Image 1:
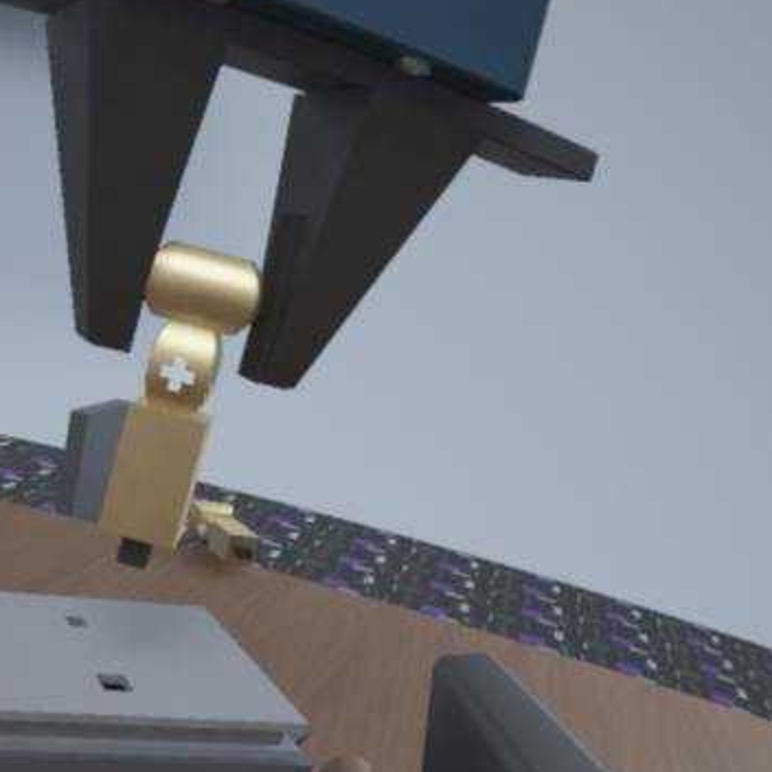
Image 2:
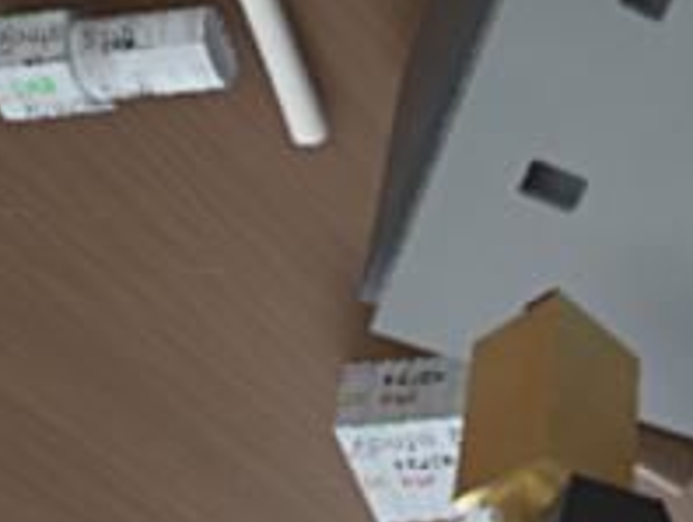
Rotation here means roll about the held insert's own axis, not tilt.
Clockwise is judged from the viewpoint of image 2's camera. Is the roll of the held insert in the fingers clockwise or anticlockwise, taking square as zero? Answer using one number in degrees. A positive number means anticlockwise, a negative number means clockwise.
-25
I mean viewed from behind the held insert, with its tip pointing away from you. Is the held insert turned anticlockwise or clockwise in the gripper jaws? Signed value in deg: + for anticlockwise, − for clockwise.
-25
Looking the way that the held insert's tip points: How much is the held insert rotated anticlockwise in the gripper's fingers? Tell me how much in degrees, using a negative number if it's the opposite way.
-25
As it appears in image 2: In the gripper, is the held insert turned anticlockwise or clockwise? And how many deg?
25° clockwise
